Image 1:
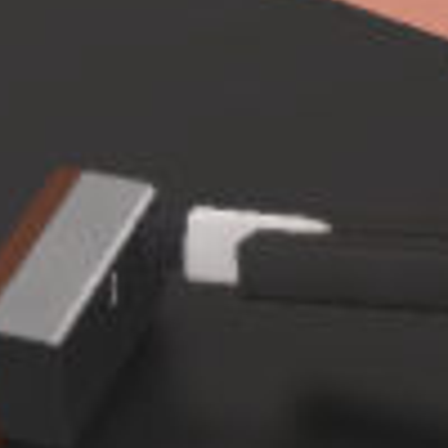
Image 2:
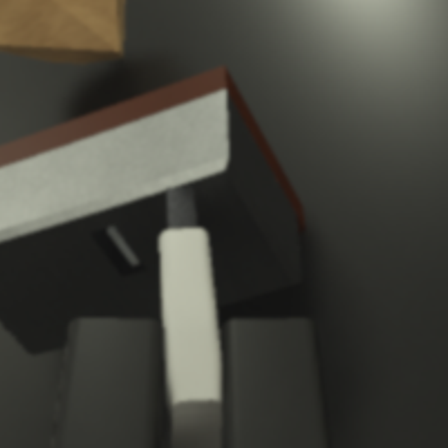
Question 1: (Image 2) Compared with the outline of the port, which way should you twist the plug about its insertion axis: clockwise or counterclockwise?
Twist it counterclockwise.
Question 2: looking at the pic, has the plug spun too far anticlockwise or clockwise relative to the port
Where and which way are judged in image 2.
clockwise
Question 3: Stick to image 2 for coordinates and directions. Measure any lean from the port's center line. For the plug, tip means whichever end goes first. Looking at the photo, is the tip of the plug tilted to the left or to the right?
To the left.
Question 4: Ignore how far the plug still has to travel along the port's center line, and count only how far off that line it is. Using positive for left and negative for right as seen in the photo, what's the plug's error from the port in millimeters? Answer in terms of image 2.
-9.8 mm
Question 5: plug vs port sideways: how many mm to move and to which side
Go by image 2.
9.8 mm, left
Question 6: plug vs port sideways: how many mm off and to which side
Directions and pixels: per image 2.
9.8 mm, right
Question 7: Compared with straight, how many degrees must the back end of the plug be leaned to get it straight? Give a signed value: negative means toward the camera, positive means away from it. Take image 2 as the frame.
+5°
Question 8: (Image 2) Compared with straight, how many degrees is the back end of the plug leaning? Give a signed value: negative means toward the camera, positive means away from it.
-5°
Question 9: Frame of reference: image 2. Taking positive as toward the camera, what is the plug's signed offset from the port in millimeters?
+10.8 mm
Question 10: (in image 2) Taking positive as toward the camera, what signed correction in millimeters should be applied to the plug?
-10.8 mm
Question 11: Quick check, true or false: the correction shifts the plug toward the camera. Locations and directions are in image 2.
False
